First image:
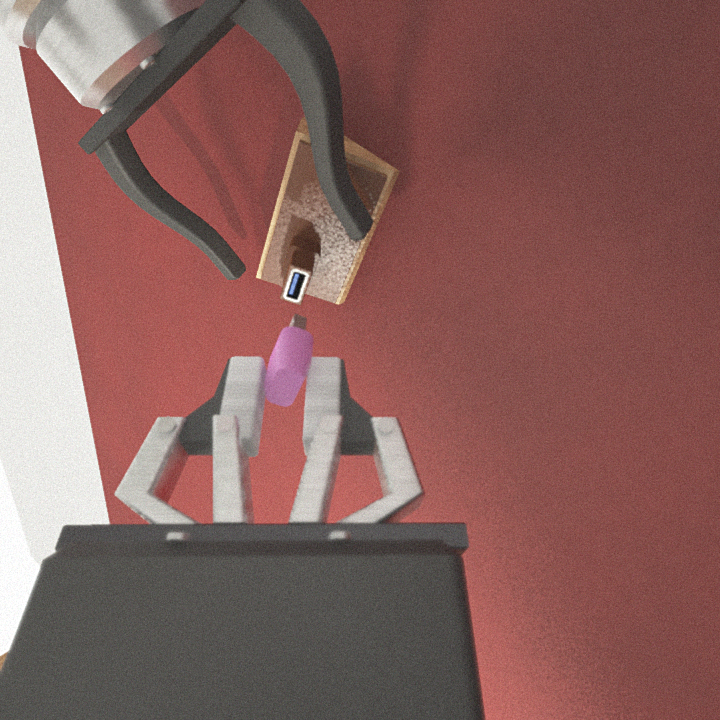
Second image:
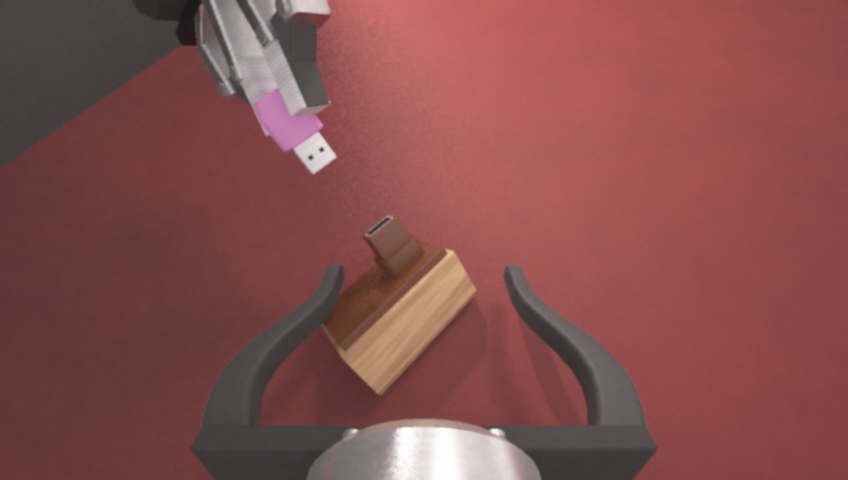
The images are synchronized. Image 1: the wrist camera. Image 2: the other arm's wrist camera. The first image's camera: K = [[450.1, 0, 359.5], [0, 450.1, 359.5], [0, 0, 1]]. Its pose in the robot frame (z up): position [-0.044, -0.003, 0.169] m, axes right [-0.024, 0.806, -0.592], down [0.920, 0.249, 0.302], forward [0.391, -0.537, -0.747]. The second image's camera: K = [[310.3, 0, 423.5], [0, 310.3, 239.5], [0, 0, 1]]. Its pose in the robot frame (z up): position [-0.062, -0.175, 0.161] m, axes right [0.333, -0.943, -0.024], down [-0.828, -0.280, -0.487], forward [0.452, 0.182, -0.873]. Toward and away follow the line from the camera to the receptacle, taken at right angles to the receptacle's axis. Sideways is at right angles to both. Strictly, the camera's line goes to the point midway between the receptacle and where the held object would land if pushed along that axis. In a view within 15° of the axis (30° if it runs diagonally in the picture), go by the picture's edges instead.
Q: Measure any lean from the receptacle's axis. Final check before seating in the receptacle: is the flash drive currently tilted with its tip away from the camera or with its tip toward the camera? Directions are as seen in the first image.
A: It is tilted with its tip 2° away from the camera.
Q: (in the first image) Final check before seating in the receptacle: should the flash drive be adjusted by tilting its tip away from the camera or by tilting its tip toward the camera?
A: It should be adjusted by tilting its tip 2° toward the camera.
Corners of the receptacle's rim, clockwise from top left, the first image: (294, 270), (306, 274), (297, 300), (285, 296)
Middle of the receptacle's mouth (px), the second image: (378, 225)
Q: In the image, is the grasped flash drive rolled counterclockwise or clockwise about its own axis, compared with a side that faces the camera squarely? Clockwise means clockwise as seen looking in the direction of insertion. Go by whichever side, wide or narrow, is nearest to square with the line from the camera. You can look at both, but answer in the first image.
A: Clockwise
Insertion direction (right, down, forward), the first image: [-0.01, -0.63, 0.78]
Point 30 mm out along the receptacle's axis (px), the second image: (339, 169)
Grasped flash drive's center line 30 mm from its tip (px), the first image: (285, 386)
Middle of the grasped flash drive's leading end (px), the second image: (324, 165)
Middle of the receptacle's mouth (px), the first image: (295, 286)
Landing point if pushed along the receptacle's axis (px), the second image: (370, 230)
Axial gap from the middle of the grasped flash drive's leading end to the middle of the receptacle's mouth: 34.3 mm
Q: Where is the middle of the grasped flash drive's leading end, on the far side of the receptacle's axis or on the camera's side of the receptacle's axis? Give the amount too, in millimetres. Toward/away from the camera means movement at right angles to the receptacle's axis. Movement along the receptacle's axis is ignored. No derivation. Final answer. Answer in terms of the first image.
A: Camera's side, 3.6 mm
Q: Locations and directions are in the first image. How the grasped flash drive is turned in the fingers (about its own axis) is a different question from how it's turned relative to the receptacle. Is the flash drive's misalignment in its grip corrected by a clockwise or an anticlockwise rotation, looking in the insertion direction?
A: Anticlockwise
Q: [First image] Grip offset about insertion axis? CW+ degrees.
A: +24°
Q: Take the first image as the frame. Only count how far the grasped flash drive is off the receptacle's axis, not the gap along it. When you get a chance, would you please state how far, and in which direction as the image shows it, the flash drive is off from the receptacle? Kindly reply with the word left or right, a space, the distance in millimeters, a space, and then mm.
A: right 2.7 mm
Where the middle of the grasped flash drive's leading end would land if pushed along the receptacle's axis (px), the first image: (304, 279)
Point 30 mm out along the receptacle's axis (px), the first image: (286, 328)
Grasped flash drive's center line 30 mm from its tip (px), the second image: (271, 96)
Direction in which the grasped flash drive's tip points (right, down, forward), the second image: [0.50, 0.74, 0.45]
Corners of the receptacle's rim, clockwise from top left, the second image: (366, 233), (386, 217), (391, 218), (370, 235)
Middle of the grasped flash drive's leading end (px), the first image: (295, 329)
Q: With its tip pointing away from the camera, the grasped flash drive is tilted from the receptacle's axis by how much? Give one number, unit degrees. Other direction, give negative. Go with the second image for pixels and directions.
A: 1
